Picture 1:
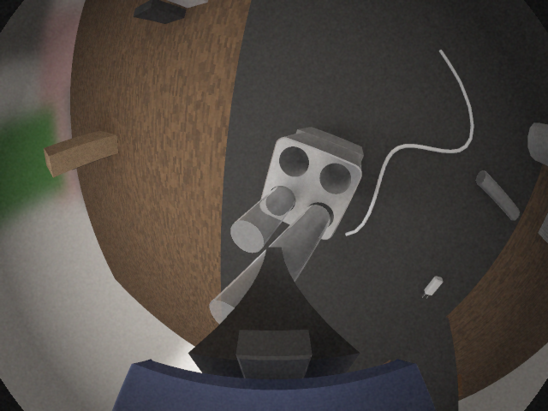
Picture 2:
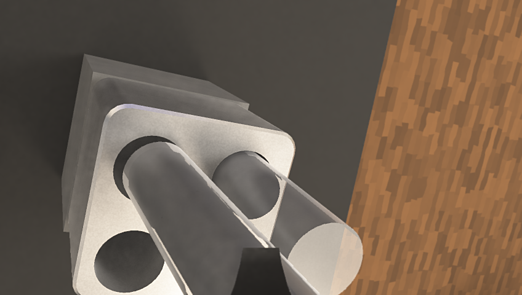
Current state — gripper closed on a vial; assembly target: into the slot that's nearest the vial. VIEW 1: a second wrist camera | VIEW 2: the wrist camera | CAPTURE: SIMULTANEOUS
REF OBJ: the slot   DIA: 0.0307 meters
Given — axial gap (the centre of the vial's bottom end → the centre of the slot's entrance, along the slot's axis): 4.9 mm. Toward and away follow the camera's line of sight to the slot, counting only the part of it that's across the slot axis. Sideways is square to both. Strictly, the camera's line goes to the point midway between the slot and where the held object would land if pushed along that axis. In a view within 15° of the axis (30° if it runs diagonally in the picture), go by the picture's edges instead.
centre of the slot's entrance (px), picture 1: (319, 215)
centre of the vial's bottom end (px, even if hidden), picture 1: (316, 217)
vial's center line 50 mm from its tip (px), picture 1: (299, 240)
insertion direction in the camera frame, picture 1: [0.38, -0.40, 0.84]
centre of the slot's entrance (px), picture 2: (150, 170)
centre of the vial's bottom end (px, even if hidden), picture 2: (156, 173)
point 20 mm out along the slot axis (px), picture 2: (159, 186)
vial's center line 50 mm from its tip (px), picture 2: (198, 230)
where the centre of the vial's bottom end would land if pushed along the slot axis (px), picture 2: (154, 169)
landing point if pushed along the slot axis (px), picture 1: (317, 215)
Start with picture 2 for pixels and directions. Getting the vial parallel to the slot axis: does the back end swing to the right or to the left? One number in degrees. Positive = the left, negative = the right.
3
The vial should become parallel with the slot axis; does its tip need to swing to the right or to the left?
right
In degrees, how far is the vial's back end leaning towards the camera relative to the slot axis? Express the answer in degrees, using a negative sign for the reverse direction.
-6
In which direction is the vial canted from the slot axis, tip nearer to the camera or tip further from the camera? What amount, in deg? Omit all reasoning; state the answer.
nearer, 6 degrees
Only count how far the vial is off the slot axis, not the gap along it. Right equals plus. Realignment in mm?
-2 mm
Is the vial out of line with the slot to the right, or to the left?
right
